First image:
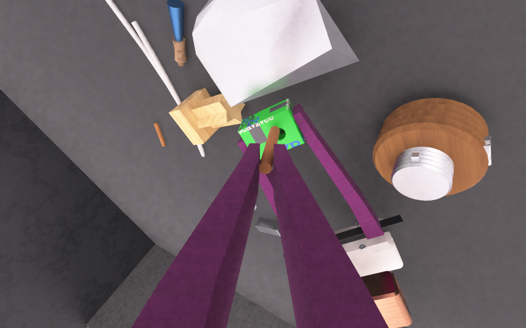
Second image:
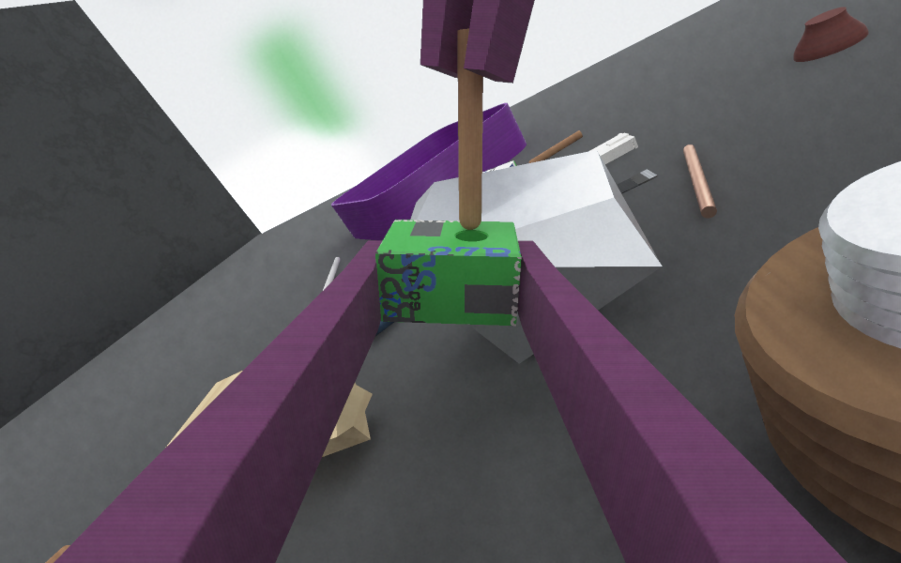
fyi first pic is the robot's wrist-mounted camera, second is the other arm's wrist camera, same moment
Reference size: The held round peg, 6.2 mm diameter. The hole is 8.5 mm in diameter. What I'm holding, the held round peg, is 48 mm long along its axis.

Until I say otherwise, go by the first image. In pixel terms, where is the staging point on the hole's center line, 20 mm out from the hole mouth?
(277, 150)

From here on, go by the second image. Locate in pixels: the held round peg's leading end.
(470, 229)

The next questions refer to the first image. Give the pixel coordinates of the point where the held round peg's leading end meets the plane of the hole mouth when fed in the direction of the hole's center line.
(275, 128)

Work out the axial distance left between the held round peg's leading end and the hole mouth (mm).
0.1 mm

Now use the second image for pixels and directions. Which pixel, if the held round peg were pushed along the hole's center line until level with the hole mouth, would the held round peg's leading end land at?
(470, 229)

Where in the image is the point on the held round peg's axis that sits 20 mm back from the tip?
(470, 154)

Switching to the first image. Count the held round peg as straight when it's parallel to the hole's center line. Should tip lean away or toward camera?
toward

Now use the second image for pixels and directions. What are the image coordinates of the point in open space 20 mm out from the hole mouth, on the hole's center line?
(473, 158)

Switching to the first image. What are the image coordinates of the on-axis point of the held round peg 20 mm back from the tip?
(271, 142)

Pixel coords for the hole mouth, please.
(278, 134)

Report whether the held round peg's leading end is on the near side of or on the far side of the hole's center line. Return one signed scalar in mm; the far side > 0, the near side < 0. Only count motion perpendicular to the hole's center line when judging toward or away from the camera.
-3.6

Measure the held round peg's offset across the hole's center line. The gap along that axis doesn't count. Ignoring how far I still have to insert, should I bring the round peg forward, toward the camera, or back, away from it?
I should bring it back.

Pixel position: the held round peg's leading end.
(275, 128)

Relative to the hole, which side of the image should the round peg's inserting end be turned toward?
Left

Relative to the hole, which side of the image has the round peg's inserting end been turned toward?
Right

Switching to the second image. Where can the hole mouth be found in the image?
(471, 235)

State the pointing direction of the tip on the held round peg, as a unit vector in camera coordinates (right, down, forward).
[0.02, 0.93, 0.38]

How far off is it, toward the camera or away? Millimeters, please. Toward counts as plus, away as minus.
-4.5 mm

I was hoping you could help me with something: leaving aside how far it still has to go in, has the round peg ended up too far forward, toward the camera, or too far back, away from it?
back
